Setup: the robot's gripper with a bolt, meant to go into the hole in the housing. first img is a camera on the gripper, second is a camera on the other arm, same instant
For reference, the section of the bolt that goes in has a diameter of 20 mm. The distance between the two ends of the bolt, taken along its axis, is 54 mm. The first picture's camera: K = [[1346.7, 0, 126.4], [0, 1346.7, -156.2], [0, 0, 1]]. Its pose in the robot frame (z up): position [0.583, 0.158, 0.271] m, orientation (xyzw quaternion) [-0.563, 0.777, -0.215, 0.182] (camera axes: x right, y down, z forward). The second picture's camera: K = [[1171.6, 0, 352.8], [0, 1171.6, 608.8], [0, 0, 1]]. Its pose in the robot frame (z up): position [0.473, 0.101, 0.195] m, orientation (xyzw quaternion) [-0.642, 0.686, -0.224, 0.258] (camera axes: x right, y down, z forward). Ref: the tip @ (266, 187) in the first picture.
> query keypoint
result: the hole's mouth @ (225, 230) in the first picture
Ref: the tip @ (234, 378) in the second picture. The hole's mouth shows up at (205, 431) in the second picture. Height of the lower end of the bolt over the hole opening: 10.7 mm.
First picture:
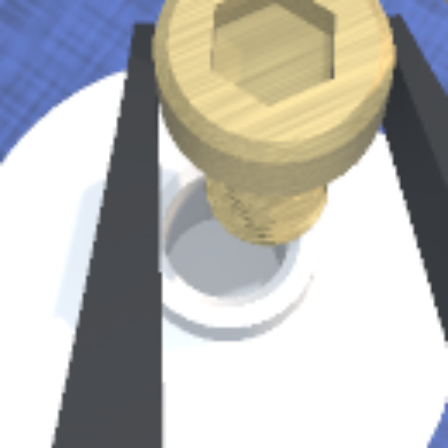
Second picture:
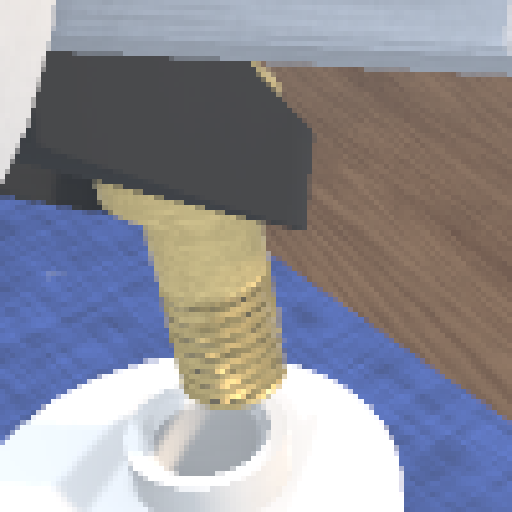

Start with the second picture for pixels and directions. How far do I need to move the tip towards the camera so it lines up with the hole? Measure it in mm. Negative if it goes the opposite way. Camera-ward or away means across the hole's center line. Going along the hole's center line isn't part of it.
+0.3
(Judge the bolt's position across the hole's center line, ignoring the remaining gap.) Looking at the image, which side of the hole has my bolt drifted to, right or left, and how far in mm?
Right, 7.4 mm
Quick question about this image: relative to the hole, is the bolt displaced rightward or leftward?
It's displaced rightward.
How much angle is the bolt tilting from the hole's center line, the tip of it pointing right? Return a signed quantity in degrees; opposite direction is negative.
+0.8
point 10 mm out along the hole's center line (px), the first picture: (226, 211)
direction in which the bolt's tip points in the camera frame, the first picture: [0.07, 0.56, 0.83]
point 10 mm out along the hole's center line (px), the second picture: (196, 390)
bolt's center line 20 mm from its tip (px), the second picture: (215, 285)
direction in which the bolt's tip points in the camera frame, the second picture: [0.09, 0.66, 0.75]
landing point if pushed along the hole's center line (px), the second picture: (242, 423)
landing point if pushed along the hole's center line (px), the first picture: (263, 208)
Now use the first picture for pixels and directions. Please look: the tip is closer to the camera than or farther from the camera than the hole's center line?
farther
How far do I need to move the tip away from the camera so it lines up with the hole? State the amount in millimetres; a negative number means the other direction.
-4.5
